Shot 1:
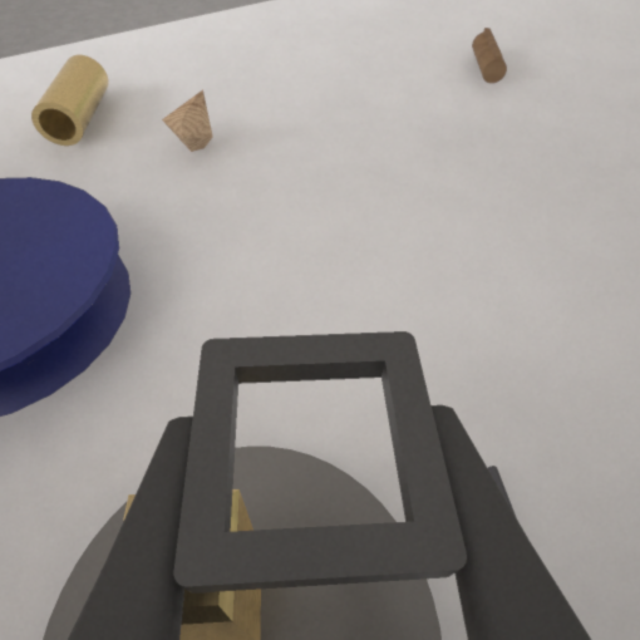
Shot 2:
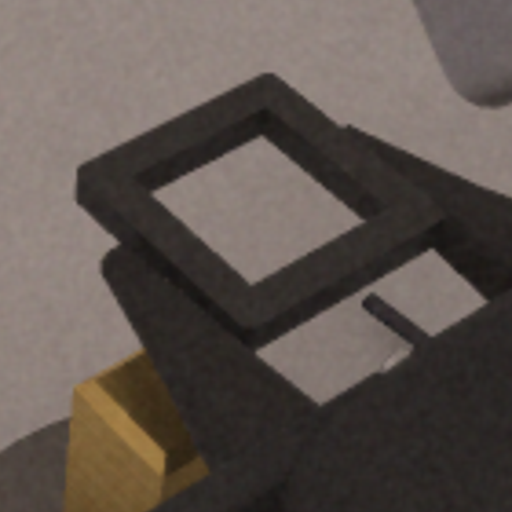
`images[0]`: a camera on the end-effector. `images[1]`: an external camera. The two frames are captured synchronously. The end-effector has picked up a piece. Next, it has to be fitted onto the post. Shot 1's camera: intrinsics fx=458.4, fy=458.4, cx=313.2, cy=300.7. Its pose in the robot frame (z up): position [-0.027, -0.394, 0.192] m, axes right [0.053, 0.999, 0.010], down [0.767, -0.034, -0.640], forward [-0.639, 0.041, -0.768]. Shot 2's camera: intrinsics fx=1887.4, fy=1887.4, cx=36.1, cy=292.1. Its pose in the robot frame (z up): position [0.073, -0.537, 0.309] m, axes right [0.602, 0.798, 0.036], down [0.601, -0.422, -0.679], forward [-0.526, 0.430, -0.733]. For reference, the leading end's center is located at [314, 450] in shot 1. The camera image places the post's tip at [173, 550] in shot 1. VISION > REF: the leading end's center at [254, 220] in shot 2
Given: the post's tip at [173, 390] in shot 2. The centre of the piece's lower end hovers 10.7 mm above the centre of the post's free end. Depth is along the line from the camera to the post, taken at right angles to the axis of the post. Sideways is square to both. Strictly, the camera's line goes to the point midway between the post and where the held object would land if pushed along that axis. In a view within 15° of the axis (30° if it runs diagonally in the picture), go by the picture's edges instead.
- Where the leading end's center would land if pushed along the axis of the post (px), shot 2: [245, 272]
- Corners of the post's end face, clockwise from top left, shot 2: [93, 380], [180, 331], [253, 401], [165, 453]
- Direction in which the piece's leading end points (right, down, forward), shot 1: [-0.01, 0.64, 0.77]
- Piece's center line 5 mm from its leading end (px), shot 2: [259, 195]
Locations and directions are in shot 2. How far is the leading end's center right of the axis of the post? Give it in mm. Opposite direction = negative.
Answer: 7.6
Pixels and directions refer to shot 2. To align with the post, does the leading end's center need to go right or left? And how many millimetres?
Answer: Left, 7.6 mm
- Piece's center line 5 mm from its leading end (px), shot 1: [314, 437]
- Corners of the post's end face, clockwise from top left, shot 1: [134, 502], [225, 497], [218, 605], [113, 611]
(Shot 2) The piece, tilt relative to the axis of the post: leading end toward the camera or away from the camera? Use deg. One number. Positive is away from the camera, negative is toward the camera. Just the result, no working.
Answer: 0
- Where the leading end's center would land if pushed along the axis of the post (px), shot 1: [313, 473]
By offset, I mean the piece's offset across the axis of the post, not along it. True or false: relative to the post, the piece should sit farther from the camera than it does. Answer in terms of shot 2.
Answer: False
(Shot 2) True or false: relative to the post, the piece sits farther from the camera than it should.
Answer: True
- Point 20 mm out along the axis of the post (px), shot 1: [139, 516]
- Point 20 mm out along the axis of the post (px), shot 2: [186, 293]
